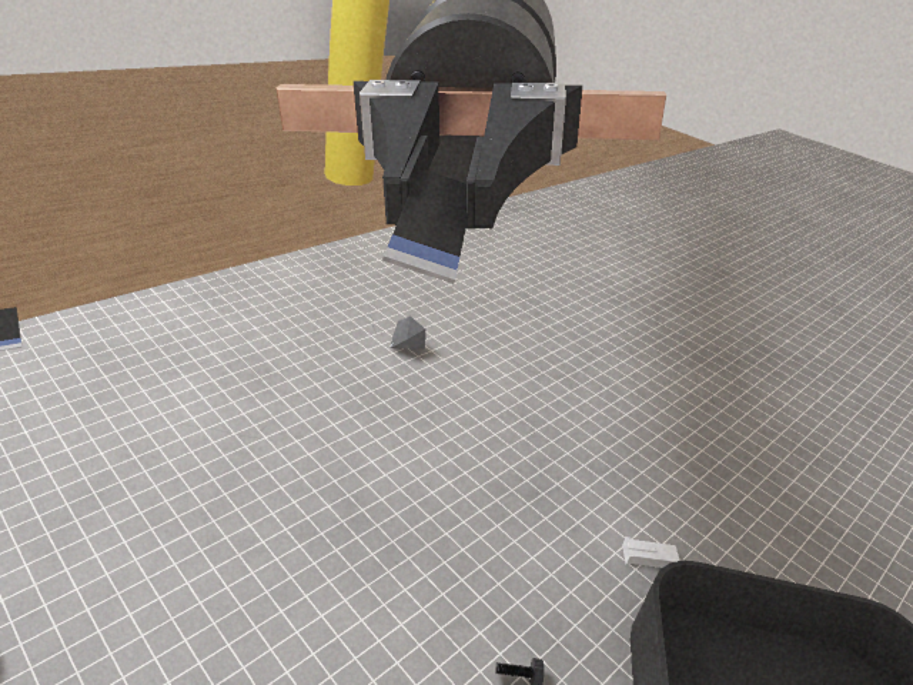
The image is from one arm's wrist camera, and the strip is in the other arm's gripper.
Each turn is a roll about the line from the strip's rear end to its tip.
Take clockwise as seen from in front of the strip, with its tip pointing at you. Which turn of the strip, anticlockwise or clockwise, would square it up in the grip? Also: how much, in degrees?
anticlockwise, 18°
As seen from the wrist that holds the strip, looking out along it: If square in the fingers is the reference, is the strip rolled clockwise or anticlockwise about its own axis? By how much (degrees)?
anticlockwise, 18°
